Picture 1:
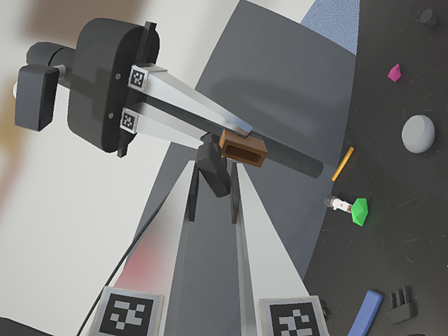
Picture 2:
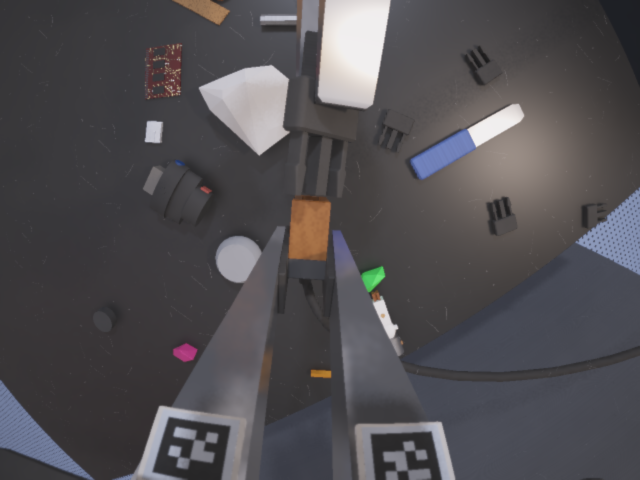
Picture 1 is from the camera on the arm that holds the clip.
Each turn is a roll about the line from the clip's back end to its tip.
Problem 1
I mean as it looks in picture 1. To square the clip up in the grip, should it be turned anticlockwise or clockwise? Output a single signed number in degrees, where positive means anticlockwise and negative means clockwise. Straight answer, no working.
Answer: -29.4
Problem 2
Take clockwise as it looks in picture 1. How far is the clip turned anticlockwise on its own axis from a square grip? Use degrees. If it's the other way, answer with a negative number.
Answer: 29.4
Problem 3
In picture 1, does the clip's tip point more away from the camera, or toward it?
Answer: away
